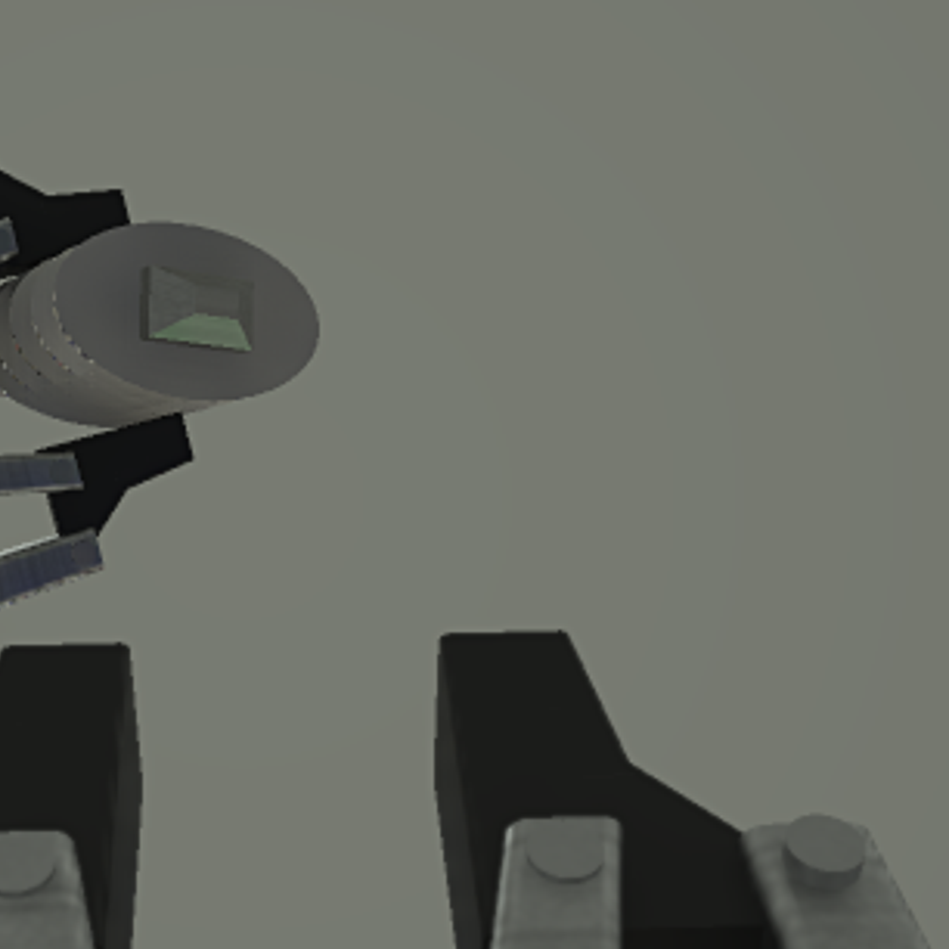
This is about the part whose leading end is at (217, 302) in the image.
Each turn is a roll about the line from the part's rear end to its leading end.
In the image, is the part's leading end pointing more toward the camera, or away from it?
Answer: toward

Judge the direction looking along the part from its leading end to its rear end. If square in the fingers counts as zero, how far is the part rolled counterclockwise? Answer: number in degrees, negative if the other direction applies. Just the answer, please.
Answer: -19

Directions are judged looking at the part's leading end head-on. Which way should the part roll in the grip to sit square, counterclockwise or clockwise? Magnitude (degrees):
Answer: counterclockwise, 19°

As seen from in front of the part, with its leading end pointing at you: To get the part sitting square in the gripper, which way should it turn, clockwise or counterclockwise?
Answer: counterclockwise

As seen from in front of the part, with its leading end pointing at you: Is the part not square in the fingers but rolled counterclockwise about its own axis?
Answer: no
